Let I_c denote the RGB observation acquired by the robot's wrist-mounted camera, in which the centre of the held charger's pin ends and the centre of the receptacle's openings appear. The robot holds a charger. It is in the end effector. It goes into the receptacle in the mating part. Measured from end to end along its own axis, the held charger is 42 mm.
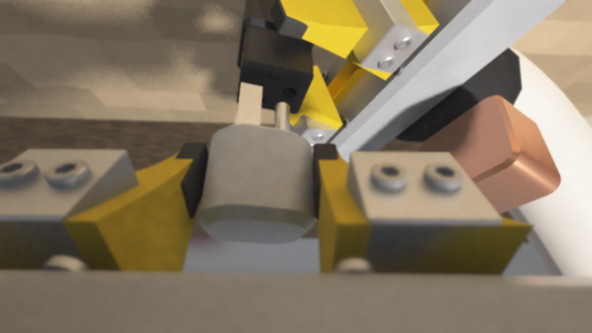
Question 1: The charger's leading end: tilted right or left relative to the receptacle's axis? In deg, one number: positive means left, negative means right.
0
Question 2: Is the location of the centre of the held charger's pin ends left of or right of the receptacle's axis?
Left
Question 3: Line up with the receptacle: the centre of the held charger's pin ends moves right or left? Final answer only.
Right
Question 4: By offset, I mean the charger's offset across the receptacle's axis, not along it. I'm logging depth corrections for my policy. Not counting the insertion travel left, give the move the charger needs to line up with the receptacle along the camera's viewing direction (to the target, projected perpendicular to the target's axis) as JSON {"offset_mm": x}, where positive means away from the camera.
{"offset_mm": 3.8}
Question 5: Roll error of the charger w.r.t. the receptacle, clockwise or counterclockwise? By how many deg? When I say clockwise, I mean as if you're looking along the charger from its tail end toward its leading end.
Clockwise, 1°
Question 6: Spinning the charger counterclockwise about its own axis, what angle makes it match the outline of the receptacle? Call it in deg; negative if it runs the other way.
1
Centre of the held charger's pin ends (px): [264, 102]
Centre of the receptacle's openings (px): [273, 89]
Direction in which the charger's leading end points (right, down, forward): [-0.01, -0.87, 0.49]
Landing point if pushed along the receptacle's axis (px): [265, 81]
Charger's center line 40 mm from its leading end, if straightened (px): [257, 223]
